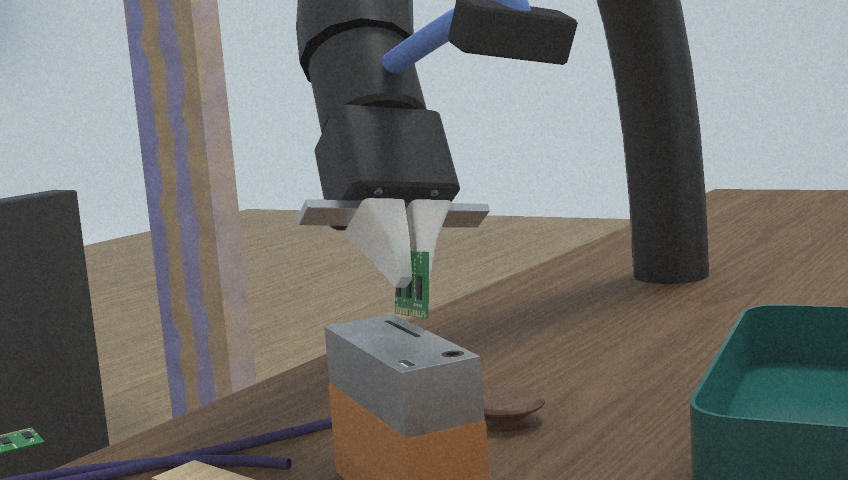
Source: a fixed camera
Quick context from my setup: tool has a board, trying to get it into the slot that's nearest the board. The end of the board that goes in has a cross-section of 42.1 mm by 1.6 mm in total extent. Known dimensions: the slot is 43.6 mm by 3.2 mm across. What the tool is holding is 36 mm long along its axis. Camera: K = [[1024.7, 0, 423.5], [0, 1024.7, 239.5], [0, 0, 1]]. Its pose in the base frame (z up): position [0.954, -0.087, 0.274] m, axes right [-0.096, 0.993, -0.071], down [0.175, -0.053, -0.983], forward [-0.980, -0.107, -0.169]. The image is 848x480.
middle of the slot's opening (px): (402, 328)
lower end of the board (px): (411, 316)
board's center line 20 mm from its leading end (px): (411, 280)
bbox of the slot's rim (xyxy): [383, 320, 421, 337]
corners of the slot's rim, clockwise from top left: (383, 321), (389, 320), (421, 336), (416, 337)
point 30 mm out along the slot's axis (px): (397, 274)
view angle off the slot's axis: 75°
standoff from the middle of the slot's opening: 3.7 mm
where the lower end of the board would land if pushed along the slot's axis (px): (411, 322)
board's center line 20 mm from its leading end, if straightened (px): (408, 280)
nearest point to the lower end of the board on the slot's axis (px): (401, 321)

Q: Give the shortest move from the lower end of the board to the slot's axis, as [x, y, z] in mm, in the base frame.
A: [11.9, -4.0, 0.0]

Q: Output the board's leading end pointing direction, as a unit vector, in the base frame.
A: [0.17, -0.06, -0.98]

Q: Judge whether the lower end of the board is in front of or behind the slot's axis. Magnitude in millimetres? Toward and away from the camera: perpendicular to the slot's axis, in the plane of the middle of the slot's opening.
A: 11.2 mm behind

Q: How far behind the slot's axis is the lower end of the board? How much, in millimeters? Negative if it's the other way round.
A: 11.2

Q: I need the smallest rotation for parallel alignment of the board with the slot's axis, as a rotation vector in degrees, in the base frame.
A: [4, 10, 0]

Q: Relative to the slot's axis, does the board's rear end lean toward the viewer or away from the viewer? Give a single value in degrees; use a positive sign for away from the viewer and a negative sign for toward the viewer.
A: 9

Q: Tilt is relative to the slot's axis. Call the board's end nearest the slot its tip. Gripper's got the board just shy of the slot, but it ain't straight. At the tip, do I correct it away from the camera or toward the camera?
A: Away

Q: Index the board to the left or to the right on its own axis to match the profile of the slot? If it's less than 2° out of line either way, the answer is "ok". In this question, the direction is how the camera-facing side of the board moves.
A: ok
